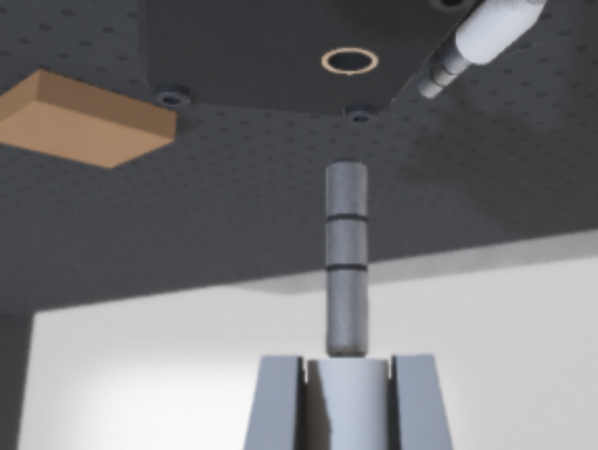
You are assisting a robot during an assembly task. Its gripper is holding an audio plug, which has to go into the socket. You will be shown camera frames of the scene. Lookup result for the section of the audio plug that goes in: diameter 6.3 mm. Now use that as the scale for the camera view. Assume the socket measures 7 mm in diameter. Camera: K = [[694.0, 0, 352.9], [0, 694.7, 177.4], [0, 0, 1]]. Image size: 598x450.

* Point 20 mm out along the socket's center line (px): (350, 185)
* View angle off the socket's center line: 63.5°
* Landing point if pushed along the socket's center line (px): (346, 77)
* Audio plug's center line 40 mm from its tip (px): (347, 433)
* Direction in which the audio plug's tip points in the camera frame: [-0.01, -0.96, 0.29]
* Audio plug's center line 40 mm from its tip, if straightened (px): (347, 433)
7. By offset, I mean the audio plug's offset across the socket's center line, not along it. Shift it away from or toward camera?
Toward
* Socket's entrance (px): (349, 61)
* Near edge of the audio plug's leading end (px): (346, 157)
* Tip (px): (346, 162)
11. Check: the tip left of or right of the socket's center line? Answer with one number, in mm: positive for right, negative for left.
-1
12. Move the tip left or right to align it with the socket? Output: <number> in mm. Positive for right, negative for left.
1
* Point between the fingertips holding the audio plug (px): (347, 383)
